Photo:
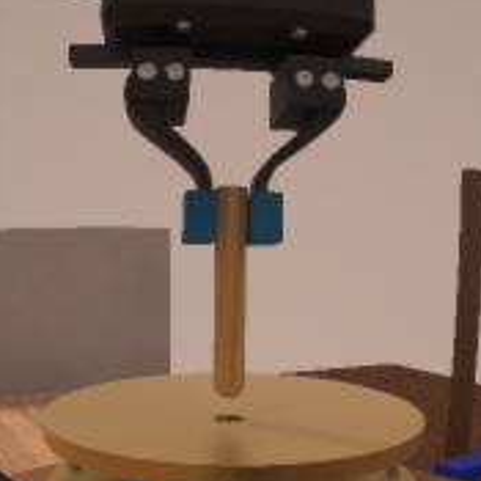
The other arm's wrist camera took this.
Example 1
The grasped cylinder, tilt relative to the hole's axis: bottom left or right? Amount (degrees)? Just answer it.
right, 0.1°
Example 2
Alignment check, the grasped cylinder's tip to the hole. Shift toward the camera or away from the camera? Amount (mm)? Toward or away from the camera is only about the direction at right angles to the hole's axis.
Hard to tell from this view: somewhere between 10.0 mm toward and 6.0 mm away. I'd look again from closer, or from another side.
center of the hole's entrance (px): [228, 418]
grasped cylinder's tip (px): [228, 398]
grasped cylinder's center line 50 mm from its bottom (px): [230, 241]
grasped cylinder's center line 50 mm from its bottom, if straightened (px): [231, 241]
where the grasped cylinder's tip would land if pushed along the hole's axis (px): [228, 418]
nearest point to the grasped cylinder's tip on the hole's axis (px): [228, 398]
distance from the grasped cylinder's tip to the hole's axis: 0.0 mm
